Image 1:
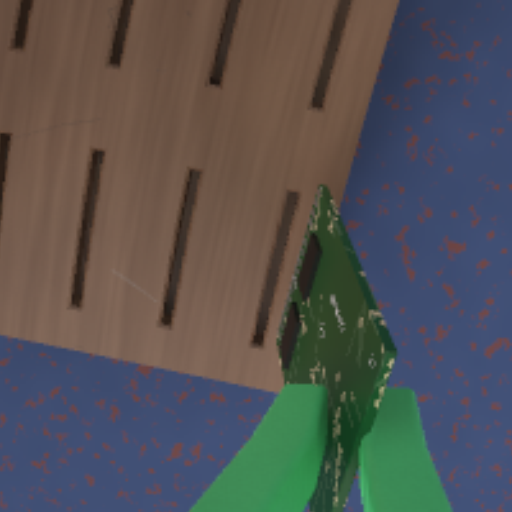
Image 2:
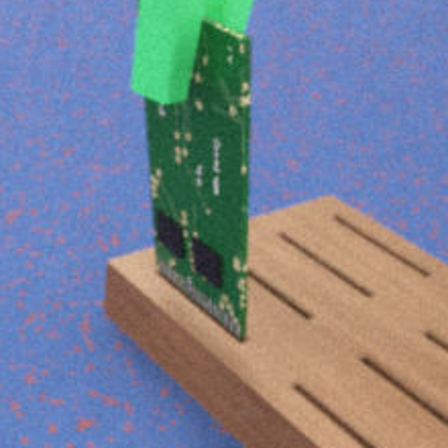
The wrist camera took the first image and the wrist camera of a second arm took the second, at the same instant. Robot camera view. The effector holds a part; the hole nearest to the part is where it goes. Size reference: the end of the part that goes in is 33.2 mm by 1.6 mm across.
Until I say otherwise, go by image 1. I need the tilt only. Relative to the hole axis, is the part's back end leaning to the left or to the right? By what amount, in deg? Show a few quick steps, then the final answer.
Tip at (300, 263)
50 mm back along its center line: (338, 401)
If it were straight, that would be at (285, 383)
The difference has a component of 56.1 px to the right
At about 6.89 px/mm, that's 56.1 / 6.89 = 8.1 mm
Its back end leans asin(8.1 / 50) = 9° that way, so its tip points to the left
Answer: Right, 9°
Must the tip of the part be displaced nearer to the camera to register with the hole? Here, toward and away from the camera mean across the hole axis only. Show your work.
Image 1: tip at (300, 263), hole at (274, 271)
Image 2: tip at (198, 300), hole at (199, 303)
Let g be the gap along the axis, d the offset away from image 1's camera, and s the offset to the right in image 1
s ≈ 4.8 mm
In image 1 it looks -2.5 mm out along the axis: 0.36 g + 0.93 d - 0.03 s = -2.5
In image 2 it looks 0.6 mm out along the axis: 0.83 g + 0.39 d - 0.39 s = 0.6
Solving: g = 5.1 mm, d = -4.5 mm
Answer: No
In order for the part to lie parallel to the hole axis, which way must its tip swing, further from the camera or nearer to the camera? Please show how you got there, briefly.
Tip at (300, 263)
50 mm back along its center line: (338, 401)
If it were straight, that would be at (285, 383)
The difference has a component of 12.1 px further from the camera
At about 6.1 px/mm, that's 12.1 / 6.1 = 2.0 mm
Its back end leans asin(2.0 / 50) = 2° that way, so its tip points nearer to the camera
Answer: Further
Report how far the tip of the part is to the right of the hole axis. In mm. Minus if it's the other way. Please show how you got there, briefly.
Tip at (300, 263), hole at (274, 271)
Gap along the axis ≈ 4.9 mm
Pushed straight in, it lands at (301, 255)
Its miss has a component of 23.9 px to the right
Scale that way ≈ 5.03 px/mm
Offset = 23.9 / 5.03 = 4.8 mm
Answer: 4.8
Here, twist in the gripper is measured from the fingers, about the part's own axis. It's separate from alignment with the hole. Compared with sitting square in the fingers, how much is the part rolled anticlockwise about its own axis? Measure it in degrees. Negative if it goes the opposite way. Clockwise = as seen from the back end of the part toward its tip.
-17
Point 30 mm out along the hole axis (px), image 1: (262, 333)
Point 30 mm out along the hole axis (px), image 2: (217, 187)
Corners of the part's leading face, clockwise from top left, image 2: (156, 268), (161, 266), (246, 336), (240, 339)
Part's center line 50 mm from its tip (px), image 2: (192, 90)
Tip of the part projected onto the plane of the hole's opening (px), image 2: (196, 318)
